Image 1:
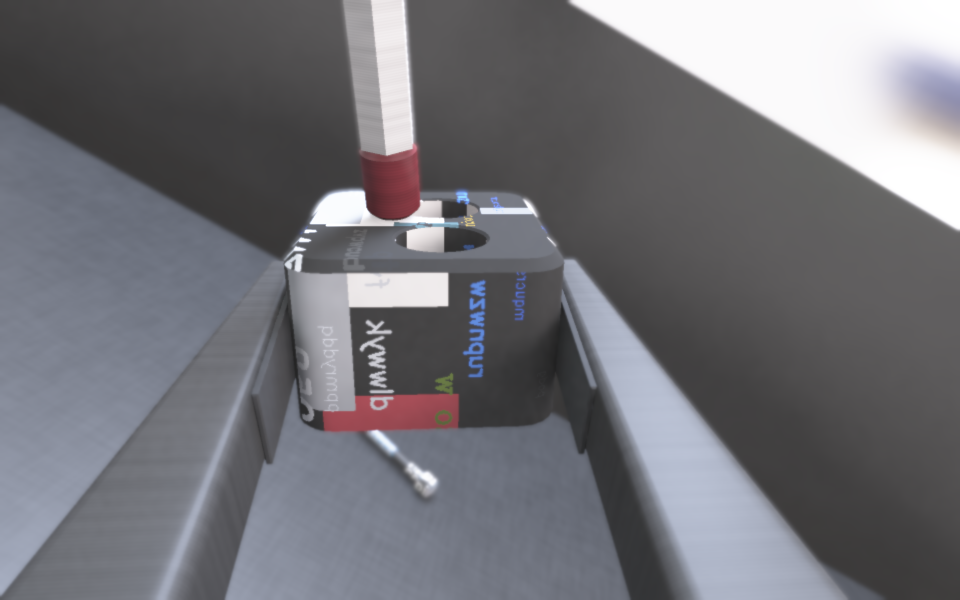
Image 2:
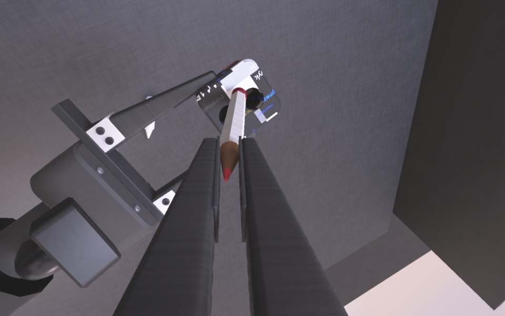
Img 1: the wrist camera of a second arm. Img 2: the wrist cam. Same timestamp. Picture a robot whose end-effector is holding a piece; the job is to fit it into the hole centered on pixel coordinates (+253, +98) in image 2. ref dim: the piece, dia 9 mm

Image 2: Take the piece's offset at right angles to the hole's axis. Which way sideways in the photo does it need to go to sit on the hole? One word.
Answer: right

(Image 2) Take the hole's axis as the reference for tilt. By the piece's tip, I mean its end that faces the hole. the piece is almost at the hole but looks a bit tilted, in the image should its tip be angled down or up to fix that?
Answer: its tip should be angled down.

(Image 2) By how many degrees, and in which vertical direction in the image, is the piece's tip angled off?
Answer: 6° up

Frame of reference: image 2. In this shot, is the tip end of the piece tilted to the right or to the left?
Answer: It's tilted to the right.

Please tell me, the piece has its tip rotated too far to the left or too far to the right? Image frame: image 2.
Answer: Too far to the right.

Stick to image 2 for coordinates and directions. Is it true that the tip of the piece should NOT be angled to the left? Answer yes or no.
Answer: no

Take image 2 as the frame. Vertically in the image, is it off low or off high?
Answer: High

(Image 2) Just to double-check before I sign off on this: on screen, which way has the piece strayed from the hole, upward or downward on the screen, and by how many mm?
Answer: Upward, 3 mm
